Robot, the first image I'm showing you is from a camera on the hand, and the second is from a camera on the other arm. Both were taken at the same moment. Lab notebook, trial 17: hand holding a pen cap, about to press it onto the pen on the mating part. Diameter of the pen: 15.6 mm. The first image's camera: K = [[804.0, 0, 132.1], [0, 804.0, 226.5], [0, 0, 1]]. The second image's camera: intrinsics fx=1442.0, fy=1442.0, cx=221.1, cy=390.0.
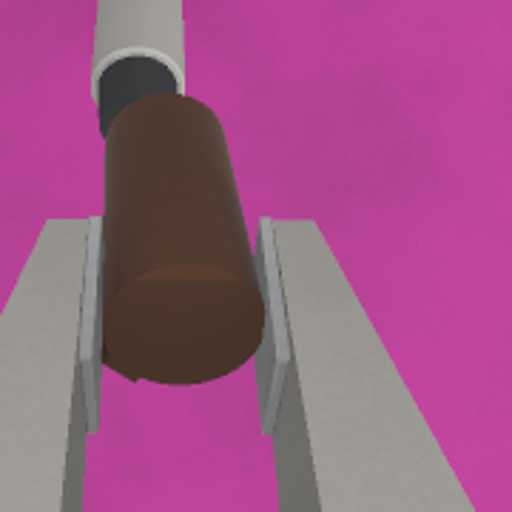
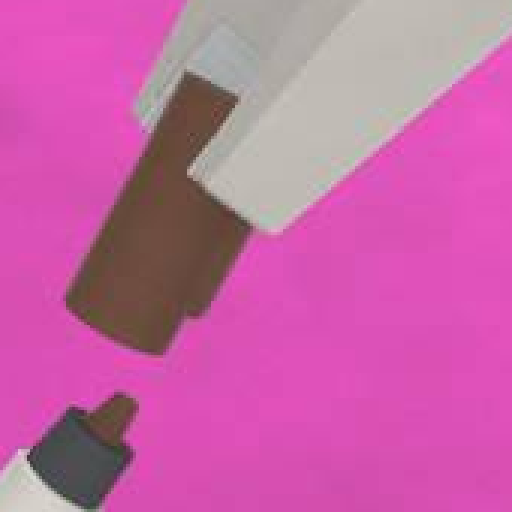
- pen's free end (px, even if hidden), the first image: (136, 151)
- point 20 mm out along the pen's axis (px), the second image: (200, 309)
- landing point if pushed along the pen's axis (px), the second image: (84, 364)
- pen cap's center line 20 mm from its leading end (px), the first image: (172, 217)
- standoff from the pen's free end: 8.5 mm
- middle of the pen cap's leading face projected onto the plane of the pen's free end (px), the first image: (164, 114)
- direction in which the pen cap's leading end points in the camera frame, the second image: [-0.48, 0.84, 0.23]

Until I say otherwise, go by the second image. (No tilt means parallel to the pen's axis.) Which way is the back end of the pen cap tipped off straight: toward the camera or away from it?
The back end is tipped toward the camera.
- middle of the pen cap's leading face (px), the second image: (114, 326)
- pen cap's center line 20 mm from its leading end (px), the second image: (170, 224)
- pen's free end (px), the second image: (128, 399)

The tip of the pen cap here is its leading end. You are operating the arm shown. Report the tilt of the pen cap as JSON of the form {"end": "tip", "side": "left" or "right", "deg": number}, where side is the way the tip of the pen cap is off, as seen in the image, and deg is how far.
{"end": "tip", "side": "right", "deg": 9}

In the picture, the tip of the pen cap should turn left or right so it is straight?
left
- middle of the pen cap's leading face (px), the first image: (165, 146)

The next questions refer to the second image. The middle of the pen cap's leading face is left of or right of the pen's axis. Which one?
left

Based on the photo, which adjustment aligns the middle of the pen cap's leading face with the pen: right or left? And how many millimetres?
right, 9.6 mm
